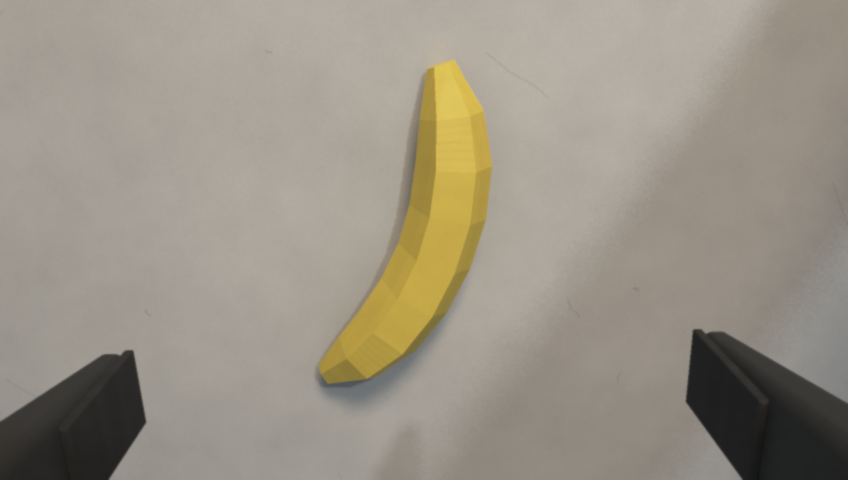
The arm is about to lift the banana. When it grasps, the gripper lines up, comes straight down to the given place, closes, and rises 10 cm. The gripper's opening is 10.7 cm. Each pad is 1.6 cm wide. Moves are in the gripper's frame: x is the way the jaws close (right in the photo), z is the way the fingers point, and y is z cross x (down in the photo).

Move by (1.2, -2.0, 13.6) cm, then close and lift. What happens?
It's held firmly, and lifts cleanly.

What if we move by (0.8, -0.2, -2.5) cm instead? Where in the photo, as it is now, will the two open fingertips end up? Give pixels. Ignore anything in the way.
(131, 449) and (799, 424)

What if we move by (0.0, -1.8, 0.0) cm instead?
(125, 302) and (696, 281)

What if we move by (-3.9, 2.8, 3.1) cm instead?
(46, 427) and (474, 411)

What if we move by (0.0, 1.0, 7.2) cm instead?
(236, 293) and (591, 280)

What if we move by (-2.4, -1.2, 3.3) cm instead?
(82, 271) and (535, 255)

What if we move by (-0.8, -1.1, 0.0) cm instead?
(87, 336) and (649, 315)
